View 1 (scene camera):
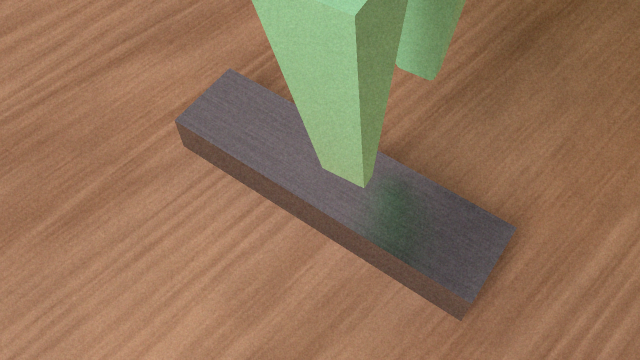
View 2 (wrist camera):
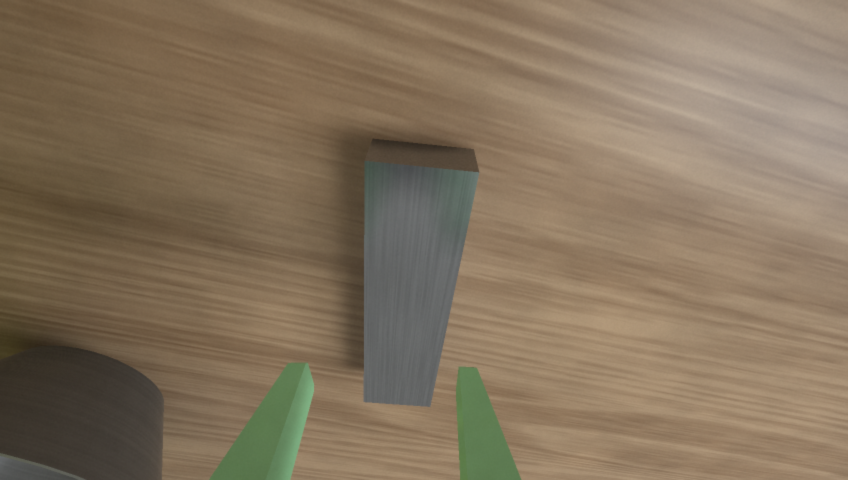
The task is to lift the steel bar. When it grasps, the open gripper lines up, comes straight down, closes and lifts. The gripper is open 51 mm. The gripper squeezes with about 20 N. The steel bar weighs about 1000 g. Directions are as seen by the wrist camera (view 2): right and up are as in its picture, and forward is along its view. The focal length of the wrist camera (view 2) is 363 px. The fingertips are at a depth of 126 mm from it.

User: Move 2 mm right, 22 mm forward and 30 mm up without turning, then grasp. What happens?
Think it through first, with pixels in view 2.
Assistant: Open fingertips: (333, 280) and (457, 283)
Their height above the table: 28 mm
Way in: clear.
Between the pads: nothing. They close 7 mm short of it.
Answer: The fingers miss it, and close on air.

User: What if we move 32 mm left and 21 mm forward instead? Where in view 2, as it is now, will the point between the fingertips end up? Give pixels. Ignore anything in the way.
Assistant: (310, 356)

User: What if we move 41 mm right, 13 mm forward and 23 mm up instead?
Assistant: (495, 304)

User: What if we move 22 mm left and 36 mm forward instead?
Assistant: (343, 346)

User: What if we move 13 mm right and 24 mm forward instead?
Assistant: (421, 354)
